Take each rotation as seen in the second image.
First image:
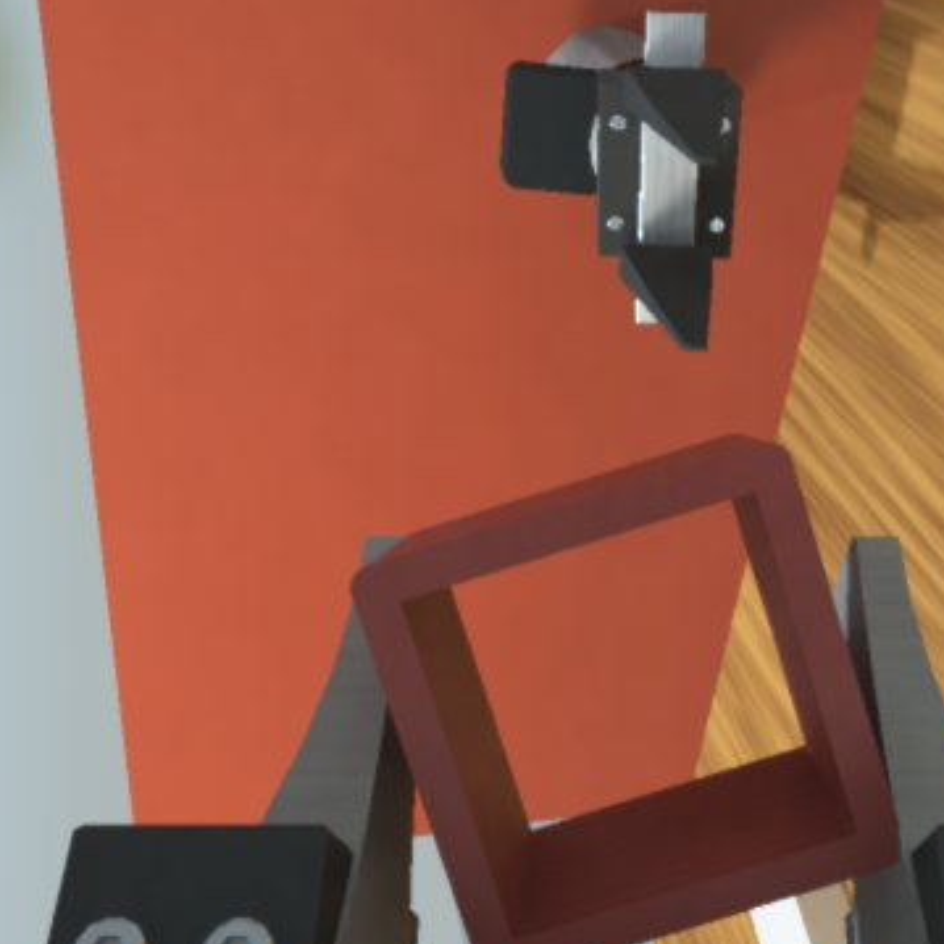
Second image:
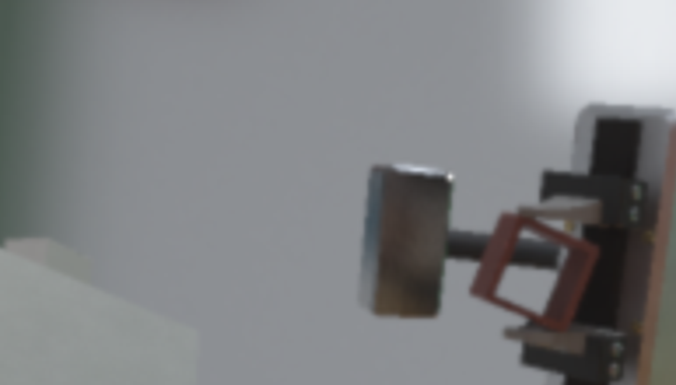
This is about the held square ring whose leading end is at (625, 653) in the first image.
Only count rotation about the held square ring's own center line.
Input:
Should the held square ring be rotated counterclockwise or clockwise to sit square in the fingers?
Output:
Counterclockwise
